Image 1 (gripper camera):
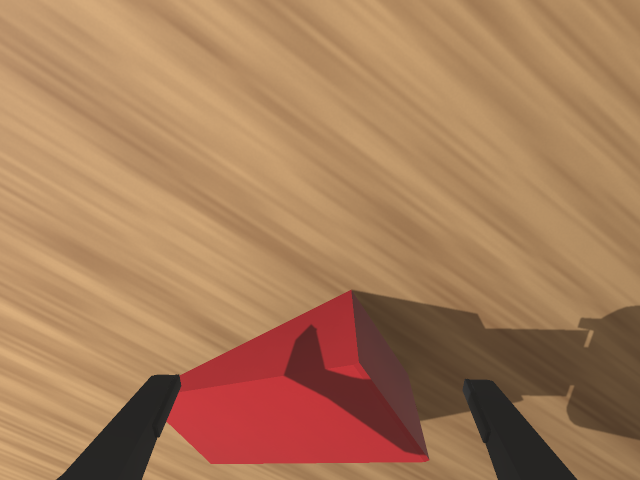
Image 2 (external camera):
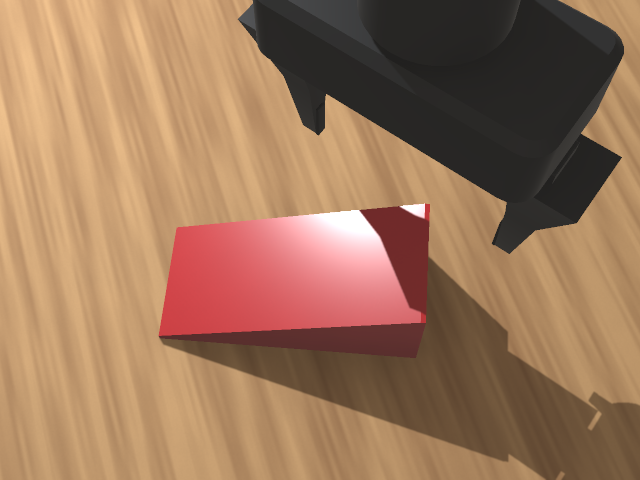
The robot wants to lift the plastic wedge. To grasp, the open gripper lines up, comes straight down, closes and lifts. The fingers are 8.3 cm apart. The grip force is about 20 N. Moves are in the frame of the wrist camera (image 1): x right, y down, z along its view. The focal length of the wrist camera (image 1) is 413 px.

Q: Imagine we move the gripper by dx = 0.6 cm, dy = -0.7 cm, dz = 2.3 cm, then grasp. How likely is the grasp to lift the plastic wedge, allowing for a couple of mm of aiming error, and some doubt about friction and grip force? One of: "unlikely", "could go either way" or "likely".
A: unlikely
